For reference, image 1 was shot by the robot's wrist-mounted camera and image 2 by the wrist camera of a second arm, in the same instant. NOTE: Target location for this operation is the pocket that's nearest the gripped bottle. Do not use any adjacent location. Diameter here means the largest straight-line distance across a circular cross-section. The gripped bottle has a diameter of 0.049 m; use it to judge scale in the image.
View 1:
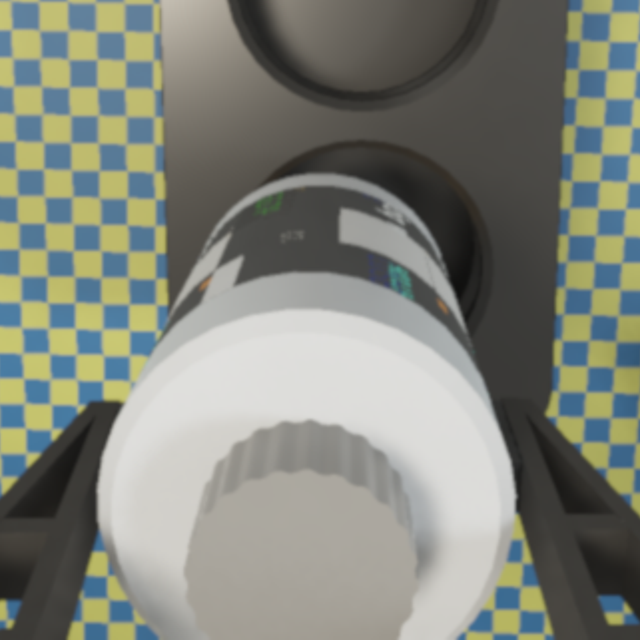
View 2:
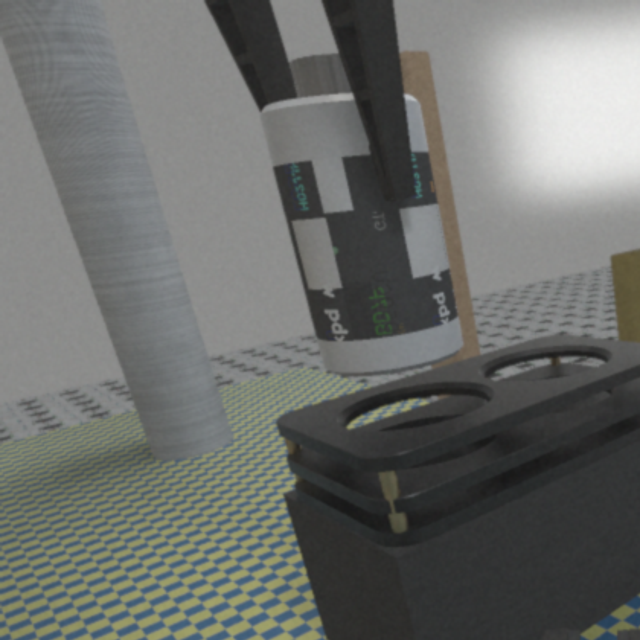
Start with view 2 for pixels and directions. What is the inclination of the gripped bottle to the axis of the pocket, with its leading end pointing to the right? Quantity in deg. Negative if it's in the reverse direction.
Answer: 0

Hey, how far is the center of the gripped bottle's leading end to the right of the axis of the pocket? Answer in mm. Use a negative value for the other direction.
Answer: -3.8

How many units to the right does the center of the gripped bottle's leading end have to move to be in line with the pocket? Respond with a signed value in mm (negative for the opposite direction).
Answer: 3.8

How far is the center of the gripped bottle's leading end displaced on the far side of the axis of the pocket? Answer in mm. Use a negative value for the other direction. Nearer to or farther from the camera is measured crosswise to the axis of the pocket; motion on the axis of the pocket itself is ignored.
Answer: 7.0

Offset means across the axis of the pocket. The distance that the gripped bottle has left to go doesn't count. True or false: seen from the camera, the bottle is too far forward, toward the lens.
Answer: False

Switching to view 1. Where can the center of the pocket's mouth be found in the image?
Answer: (360, 270)

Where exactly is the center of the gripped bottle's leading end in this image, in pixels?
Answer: (321, 294)

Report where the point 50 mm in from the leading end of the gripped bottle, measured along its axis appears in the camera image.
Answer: (313, 399)

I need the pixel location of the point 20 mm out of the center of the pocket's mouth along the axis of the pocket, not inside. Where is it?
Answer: (362, 300)

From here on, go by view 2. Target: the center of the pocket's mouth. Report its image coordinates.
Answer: (417, 404)

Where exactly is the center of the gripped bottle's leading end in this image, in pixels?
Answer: (396, 359)

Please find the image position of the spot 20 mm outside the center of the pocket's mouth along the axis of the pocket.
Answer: (405, 349)

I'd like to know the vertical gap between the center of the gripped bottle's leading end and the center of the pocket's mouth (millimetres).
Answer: 15.9 mm

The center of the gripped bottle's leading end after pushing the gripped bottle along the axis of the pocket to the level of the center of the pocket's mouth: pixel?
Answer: (405, 401)

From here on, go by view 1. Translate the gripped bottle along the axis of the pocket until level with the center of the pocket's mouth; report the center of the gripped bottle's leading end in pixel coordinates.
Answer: (322, 271)
